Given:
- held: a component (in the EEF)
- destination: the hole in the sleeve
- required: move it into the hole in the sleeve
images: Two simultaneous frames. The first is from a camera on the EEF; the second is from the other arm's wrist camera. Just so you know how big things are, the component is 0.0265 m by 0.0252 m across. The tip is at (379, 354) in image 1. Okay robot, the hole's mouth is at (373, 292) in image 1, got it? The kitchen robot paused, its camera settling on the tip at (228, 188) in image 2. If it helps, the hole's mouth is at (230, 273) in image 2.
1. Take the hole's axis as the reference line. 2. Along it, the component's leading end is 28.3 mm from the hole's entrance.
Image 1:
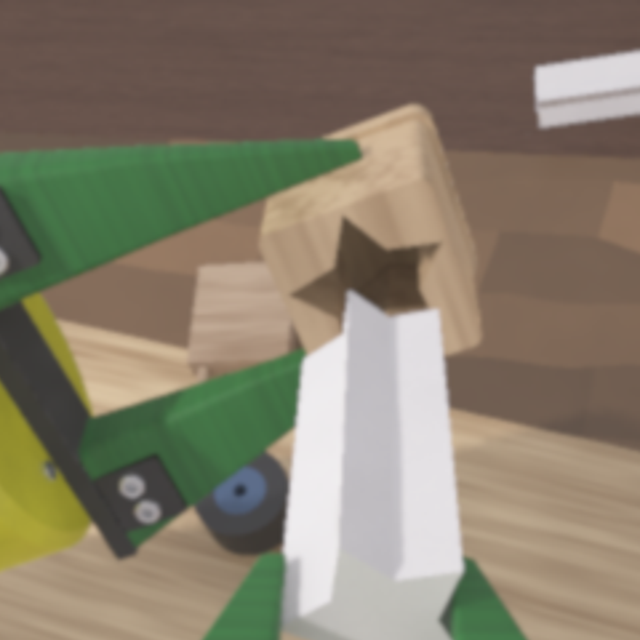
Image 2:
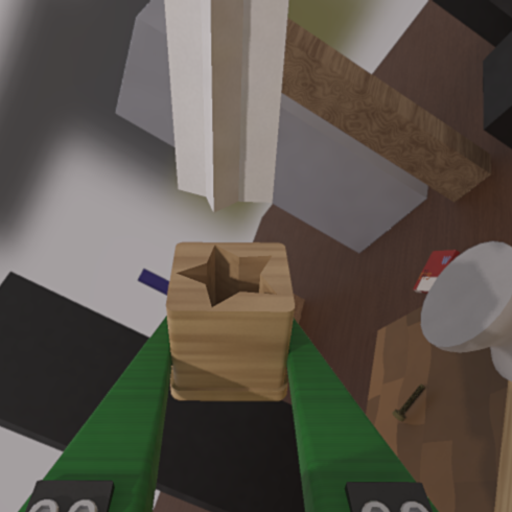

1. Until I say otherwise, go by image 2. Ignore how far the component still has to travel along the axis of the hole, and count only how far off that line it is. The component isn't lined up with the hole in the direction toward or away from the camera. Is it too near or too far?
Too far
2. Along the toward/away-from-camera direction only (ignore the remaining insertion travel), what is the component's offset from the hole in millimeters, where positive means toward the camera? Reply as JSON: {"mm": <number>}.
{"mm": -1.4}
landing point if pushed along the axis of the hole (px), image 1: (378, 286)
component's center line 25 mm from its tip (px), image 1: (379, 427)
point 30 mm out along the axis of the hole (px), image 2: (231, 185)
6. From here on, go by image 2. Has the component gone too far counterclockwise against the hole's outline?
Yes
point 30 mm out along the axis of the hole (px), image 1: (373, 365)
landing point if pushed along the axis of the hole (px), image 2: (227, 270)
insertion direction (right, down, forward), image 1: [0.00, -0.63, 0.78]
